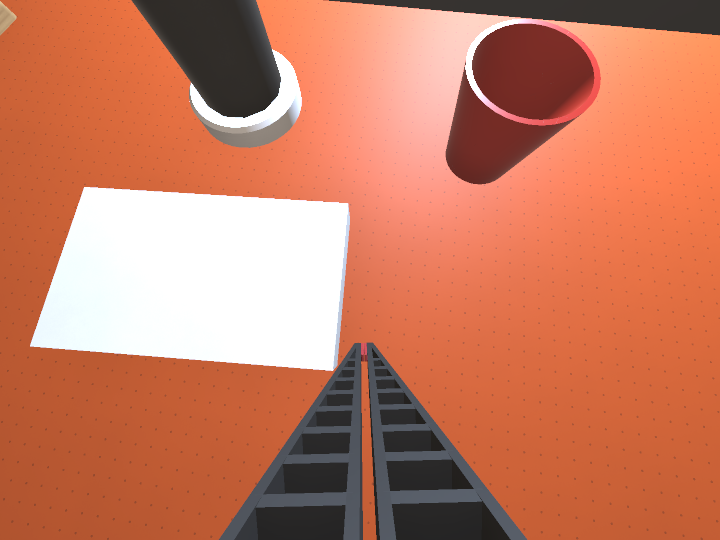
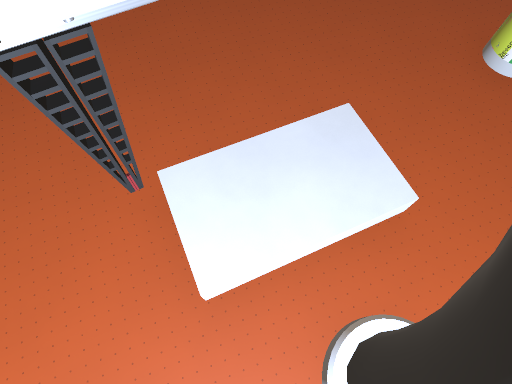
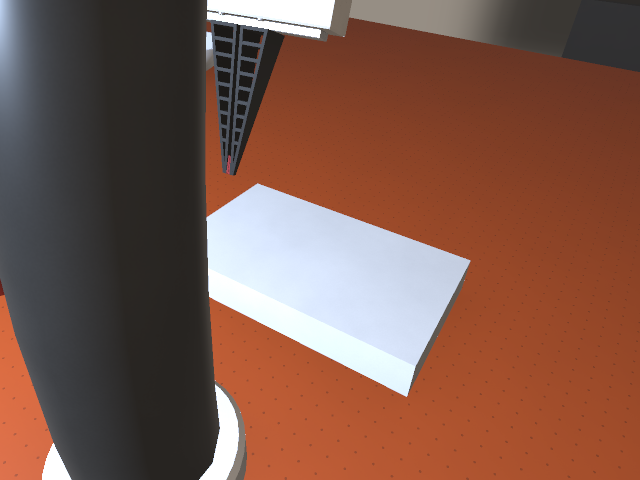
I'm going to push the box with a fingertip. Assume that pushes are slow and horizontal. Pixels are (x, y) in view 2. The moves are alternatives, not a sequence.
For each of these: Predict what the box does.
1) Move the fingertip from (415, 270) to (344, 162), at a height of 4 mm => It slides, and turns counterclockwise by about 30° (seen from above).
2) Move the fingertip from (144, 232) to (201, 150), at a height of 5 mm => It slides, and turns clockwise by about 25° (seen from above).
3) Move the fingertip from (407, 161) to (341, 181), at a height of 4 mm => It slides along with almost no turn.
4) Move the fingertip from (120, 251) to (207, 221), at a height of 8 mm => It slides along with almost no turn.
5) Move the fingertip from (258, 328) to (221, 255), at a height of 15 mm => It slides, and turns clockwise by about 15° (seen from above).
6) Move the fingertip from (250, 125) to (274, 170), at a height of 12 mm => It slides along with almost no turn.
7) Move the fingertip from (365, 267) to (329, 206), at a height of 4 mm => It slides, and turns counterclockwise by about 15° (seen from above).
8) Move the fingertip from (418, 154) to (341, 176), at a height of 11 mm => It slides along with almost no turn.
